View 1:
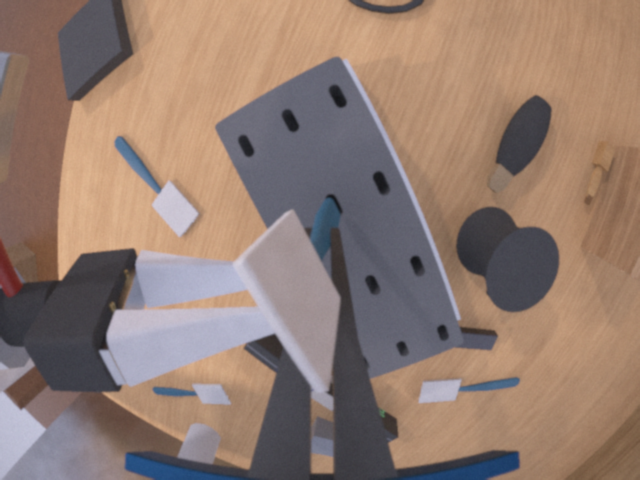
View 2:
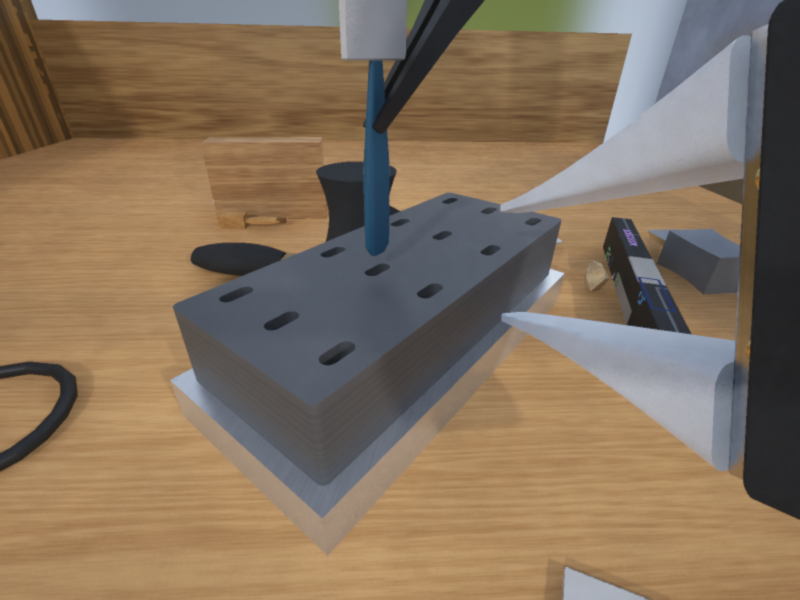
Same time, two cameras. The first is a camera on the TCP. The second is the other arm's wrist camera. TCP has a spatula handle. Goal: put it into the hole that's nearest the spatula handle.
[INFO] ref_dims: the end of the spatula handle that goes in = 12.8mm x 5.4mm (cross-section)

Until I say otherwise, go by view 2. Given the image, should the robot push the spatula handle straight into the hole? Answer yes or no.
Yes. It's lined up and straight, so push it straight in.

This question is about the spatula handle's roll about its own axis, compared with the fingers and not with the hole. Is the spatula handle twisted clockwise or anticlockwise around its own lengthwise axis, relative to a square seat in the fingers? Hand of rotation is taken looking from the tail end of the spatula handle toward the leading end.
anticlockwise
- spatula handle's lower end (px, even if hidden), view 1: (332, 208)
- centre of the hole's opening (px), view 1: (333, 205)
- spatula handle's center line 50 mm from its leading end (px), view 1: (322, 235)
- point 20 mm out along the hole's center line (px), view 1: (331, 213)
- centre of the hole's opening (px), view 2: (377, 269)
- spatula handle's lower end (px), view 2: (377, 252)
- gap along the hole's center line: 8.2 mm
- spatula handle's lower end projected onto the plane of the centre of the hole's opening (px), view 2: (377, 269)
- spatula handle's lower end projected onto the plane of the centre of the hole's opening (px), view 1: (333, 205)
